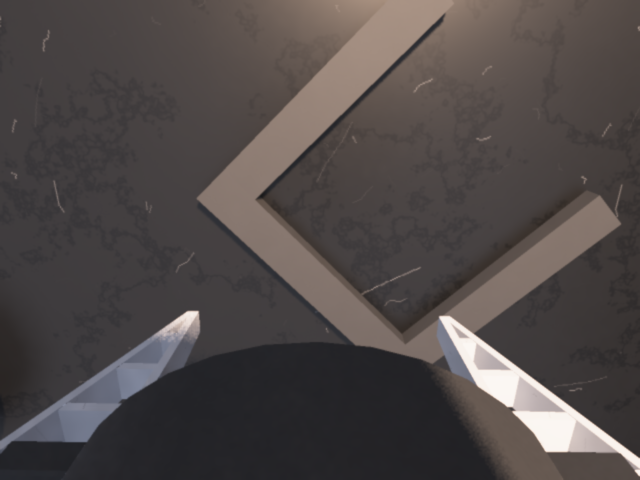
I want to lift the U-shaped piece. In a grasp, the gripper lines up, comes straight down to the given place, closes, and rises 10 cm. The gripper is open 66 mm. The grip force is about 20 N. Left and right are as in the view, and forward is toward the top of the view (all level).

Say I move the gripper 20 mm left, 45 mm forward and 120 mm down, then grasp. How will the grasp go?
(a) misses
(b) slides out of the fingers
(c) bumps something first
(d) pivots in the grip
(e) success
d
